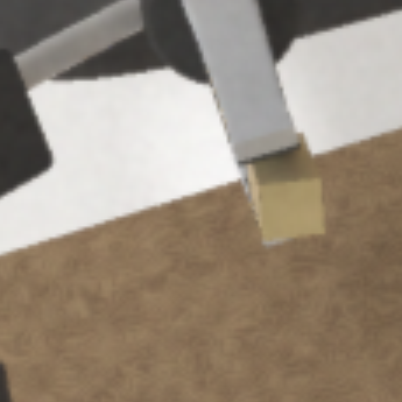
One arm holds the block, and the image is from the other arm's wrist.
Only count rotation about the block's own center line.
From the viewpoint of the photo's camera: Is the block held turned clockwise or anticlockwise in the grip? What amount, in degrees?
10.5° clockwise
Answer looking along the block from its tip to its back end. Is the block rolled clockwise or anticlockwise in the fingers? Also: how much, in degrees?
10.5° clockwise
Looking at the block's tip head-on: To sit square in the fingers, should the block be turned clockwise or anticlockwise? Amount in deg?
10.5° anticlockwise
